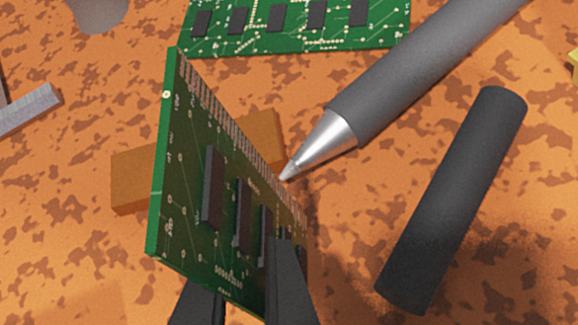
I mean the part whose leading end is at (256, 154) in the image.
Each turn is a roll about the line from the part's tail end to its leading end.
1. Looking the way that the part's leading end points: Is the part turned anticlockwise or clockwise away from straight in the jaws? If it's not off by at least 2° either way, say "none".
anticlockwise

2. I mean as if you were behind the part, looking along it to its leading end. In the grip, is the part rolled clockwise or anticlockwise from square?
anticlockwise
